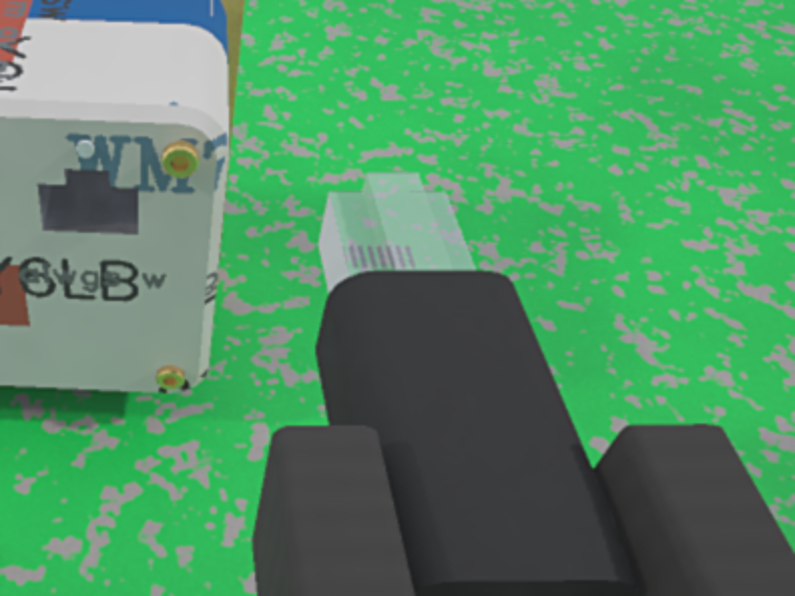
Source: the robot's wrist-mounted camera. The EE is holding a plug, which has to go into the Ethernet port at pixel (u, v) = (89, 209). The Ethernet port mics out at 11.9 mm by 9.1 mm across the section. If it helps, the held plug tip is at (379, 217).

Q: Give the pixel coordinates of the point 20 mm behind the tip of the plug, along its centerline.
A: (422, 359)

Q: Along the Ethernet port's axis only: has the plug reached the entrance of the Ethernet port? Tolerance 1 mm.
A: no

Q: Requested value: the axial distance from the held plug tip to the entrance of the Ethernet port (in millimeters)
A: 11.1

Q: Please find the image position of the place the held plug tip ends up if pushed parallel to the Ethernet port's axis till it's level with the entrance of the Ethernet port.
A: (367, 155)

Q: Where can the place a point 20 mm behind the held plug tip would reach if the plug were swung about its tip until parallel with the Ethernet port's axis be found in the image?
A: (408, 359)

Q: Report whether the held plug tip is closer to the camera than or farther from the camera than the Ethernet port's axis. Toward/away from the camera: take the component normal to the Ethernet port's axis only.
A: closer

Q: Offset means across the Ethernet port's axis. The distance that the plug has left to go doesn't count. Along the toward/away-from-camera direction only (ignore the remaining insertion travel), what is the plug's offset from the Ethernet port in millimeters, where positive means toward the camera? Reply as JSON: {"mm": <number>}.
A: {"mm": 6.3}

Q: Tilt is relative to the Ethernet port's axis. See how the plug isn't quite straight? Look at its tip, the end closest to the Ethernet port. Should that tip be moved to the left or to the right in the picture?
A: Right

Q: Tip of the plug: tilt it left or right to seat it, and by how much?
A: Right by 3.4°

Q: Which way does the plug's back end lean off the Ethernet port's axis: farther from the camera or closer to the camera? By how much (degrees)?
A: 0.2° farther
